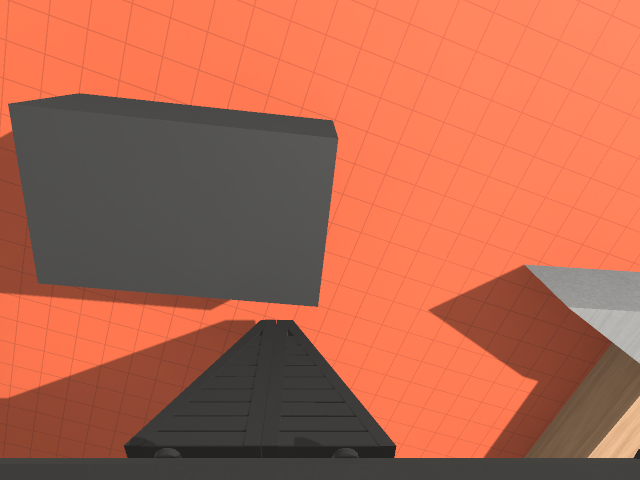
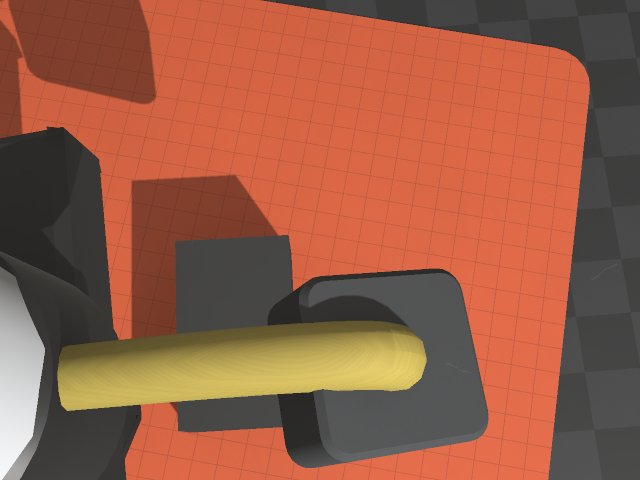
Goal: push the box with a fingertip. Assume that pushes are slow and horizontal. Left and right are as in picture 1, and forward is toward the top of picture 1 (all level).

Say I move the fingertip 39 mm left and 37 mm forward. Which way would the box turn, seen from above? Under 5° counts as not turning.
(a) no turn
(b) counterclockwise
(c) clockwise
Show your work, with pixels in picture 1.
The push goes from (277, 342) to (127, 228).
In picture 1, it goes mostly left.
The center of mass is at (194, 196). Projected to the push's height, it's at (199, 191).
The push's line passes below the center of mass.
Pushing left, below the center of mass, turns it clockwise.
Answer: c
